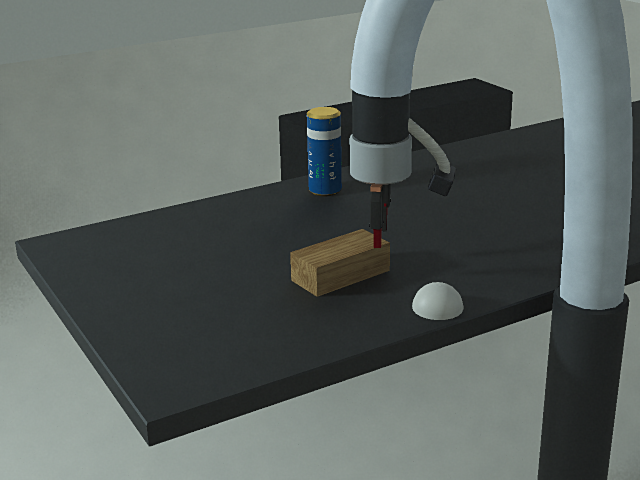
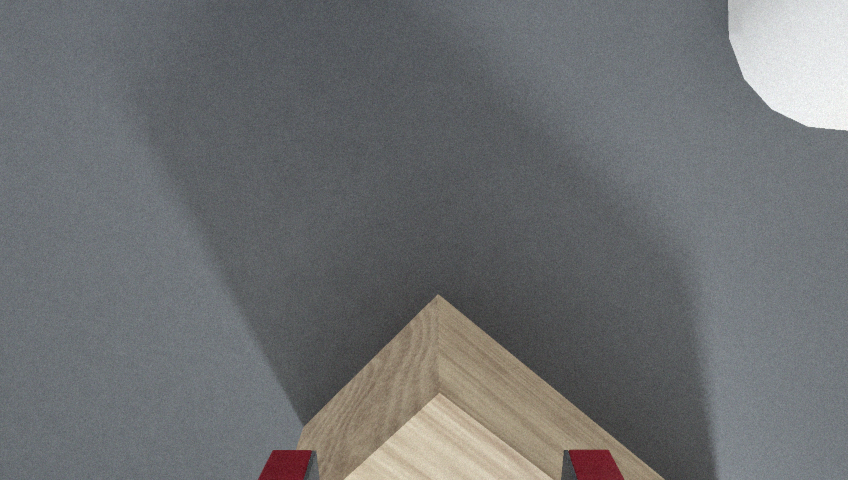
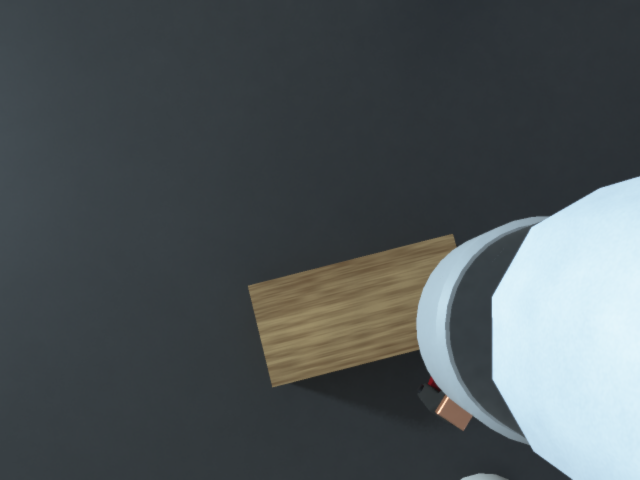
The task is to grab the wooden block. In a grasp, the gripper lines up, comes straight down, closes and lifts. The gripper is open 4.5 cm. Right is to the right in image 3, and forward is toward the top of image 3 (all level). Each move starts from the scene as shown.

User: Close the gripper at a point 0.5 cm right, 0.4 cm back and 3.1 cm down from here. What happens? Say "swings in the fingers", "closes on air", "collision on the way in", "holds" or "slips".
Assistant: slips

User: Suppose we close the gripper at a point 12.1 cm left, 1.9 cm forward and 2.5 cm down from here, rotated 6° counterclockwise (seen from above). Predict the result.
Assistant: It slips out as the fingers close.
